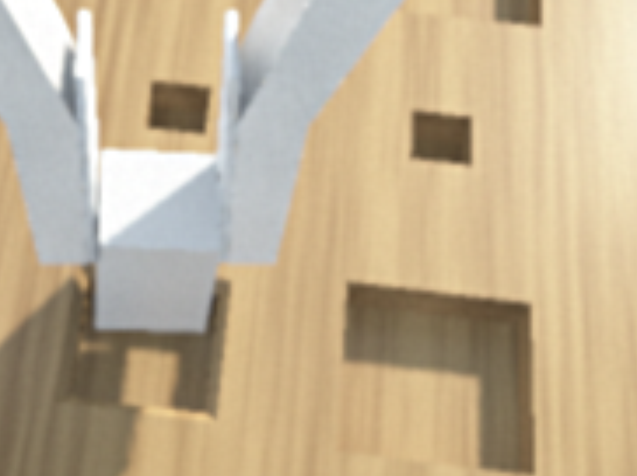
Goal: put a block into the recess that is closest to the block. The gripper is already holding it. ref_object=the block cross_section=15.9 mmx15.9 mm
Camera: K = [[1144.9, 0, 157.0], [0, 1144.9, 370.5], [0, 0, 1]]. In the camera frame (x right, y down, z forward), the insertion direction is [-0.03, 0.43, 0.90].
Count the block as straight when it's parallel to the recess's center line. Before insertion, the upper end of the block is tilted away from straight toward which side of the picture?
Right
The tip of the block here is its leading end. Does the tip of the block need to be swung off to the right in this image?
Yes.
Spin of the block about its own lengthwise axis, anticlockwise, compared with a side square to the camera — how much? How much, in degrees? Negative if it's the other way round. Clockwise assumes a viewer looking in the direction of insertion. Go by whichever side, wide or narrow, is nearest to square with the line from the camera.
6
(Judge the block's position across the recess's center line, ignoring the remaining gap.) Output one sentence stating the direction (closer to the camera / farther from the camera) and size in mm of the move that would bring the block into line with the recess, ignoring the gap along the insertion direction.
Move it 7.4 mm closer to the camera.
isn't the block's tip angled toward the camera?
yes
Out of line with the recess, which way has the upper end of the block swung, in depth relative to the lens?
Away from the lens
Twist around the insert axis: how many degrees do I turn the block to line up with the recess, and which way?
7°, clockwise
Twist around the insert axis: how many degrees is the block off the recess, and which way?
7°, counterclockwise
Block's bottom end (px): (149, 284)
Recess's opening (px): (145, 339)
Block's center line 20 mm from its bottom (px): (159, 202)
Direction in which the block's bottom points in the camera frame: [-0.08, 0.49, 0.87]
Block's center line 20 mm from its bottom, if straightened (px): (152, 209)
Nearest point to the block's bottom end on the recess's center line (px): (145, 328)
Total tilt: 4°
